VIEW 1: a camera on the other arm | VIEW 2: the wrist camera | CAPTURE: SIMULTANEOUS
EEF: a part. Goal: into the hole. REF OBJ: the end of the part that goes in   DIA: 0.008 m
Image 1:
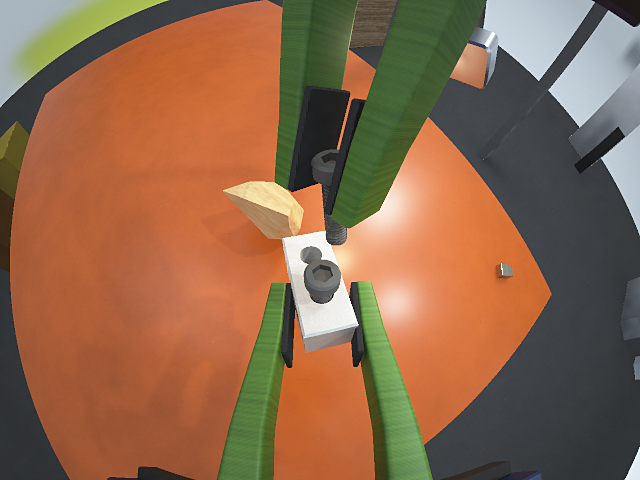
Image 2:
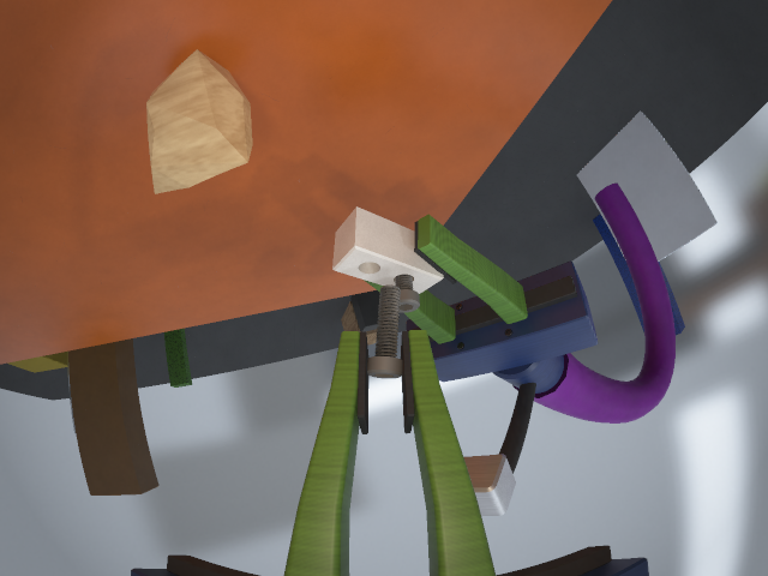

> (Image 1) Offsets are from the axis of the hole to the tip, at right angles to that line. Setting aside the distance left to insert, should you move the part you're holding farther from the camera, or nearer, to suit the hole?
Farther
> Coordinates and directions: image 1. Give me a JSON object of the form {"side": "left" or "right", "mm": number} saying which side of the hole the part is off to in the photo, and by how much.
{"side": "right", "mm": 9.6}
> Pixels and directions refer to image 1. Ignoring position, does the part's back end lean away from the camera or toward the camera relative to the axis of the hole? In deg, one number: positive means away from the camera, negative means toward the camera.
2
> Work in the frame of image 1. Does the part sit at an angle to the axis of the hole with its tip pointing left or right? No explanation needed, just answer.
Right
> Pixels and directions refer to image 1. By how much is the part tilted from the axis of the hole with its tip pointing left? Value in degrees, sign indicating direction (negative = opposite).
-5
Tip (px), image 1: x=336, y=238
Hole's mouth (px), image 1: x=310, y=255
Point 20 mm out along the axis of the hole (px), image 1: x=310, y=221
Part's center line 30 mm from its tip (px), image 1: x=333, y=167
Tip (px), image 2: x=390, y=289
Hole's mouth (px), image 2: x=369, y=268
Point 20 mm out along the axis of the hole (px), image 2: x=369, y=311
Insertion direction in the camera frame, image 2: [-0.02, -0.87, 0.49]
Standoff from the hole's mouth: 13.2 mm
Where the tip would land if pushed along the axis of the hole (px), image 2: x=389, y=260
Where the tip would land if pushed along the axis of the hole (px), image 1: x=334, y=258
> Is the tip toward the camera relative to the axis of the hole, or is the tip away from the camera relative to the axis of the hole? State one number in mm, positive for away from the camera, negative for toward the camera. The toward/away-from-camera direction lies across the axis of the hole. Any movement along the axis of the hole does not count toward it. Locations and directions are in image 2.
-5.1
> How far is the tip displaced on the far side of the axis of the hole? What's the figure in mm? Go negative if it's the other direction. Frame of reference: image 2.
-5.1
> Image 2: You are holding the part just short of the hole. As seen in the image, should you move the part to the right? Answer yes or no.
No
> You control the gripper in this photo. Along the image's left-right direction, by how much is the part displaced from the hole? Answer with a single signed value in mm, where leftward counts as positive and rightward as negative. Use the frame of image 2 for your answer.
-8.3 mm
